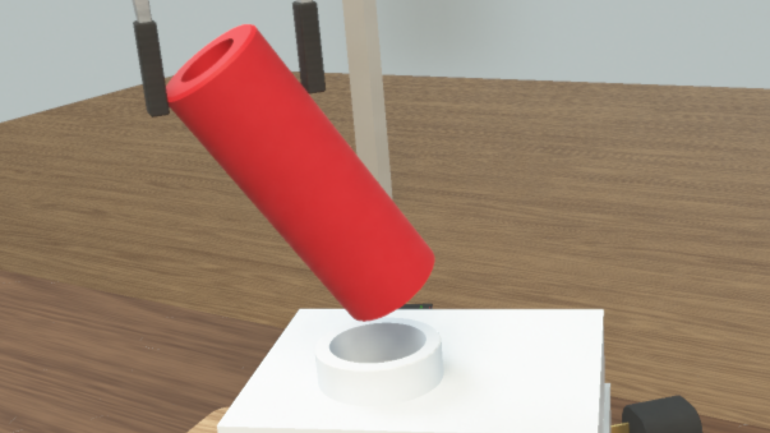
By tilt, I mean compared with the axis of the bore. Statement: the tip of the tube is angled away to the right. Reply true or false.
true
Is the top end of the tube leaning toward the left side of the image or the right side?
Left side
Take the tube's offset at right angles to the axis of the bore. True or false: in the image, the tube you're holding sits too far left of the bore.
False
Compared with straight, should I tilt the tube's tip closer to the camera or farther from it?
Closer to the camera.
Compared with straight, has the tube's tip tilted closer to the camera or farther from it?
Farther from the camera.
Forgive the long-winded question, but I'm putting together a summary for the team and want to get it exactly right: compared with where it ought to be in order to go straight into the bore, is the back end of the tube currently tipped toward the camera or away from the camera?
Toward
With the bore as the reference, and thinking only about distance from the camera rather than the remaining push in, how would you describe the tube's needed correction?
Further from the camera
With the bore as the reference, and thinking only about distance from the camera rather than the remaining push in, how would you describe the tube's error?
Closer to the camera than the target
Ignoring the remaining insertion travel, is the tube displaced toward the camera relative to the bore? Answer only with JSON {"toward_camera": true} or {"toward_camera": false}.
{"toward_camera": true}
